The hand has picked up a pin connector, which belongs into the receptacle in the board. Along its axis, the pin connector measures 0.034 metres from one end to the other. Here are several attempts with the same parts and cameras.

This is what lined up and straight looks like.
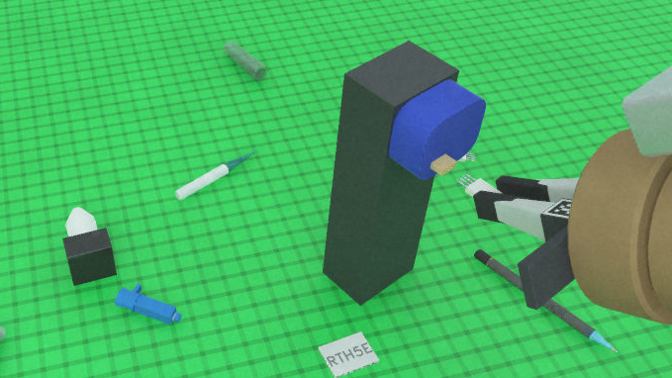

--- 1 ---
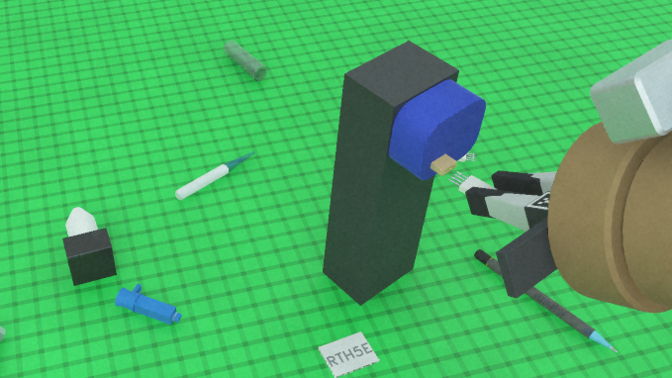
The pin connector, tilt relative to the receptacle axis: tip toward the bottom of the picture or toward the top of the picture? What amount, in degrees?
5 degrees down
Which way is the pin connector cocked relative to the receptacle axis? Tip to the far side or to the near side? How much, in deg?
5 degrees to the near side
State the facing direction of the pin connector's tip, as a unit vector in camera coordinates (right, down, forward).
[-0.71, -0.49, 0.50]

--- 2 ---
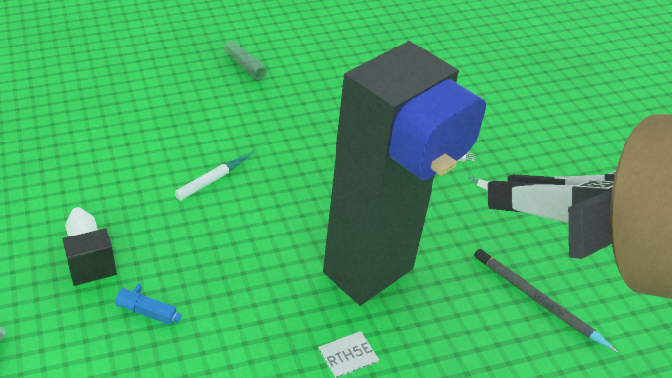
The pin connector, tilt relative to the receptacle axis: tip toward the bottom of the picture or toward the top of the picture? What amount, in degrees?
9 degrees down
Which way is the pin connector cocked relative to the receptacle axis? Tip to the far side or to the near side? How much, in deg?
15 degrees to the far side
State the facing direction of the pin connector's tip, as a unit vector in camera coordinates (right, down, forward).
[-0.54, -0.33, 0.77]

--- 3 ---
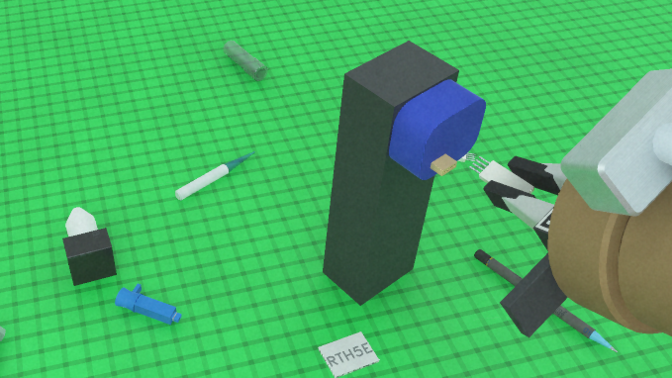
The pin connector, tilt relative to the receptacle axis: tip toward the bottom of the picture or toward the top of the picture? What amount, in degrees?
1 degree down
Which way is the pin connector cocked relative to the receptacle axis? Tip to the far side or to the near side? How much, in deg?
1 degree to the near side
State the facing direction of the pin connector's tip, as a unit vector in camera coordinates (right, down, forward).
[-0.63, -0.54, 0.56]

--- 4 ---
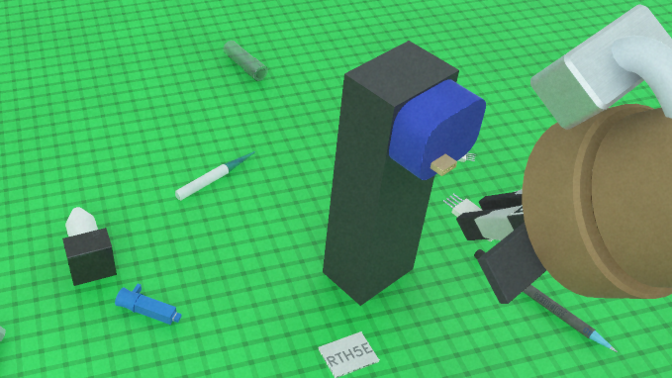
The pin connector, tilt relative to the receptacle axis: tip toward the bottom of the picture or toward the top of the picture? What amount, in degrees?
1 degree up
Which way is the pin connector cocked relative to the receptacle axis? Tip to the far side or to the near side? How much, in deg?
2 degrees to the near side
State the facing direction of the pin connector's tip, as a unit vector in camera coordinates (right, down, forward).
[-0.63, -0.57, 0.53]

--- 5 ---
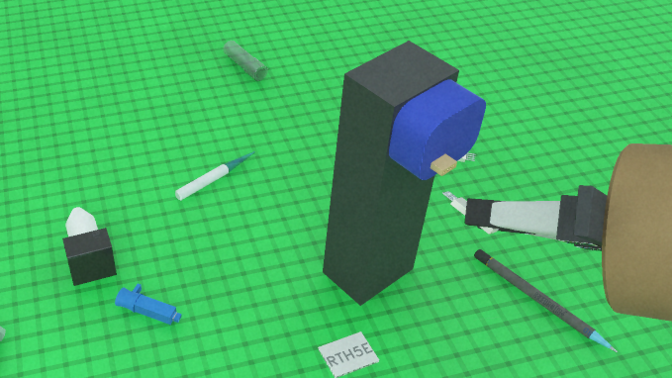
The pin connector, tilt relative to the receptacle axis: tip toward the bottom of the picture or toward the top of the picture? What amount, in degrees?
2 degrees up
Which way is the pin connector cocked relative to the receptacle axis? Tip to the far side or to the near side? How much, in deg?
8 degrees to the near side
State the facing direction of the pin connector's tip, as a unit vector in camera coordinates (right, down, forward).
[-0.66, -0.60, 0.44]

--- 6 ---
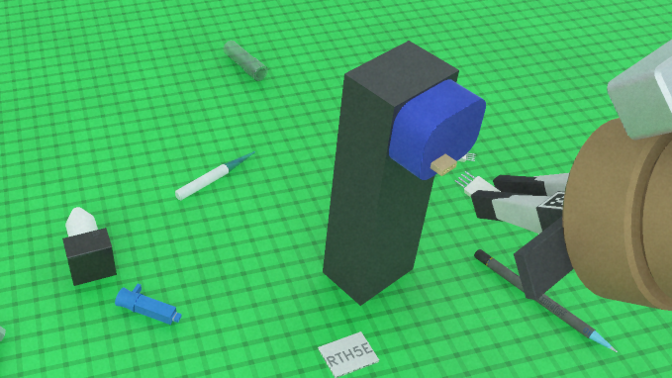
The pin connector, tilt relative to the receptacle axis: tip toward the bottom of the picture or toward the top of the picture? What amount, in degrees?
1 degree up
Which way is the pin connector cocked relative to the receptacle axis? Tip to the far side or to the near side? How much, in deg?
1 degree to the near side
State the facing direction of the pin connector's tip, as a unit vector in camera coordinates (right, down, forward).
[-0.61, -0.56, 0.56]

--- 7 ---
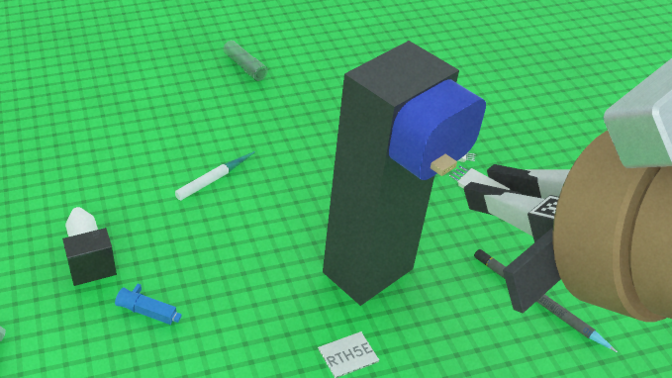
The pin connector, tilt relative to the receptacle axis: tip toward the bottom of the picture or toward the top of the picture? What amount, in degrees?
4 degrees down
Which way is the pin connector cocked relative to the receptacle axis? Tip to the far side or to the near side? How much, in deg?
10 degrees to the far side
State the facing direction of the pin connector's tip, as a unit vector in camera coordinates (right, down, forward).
[-0.55, -0.43, 0.71]
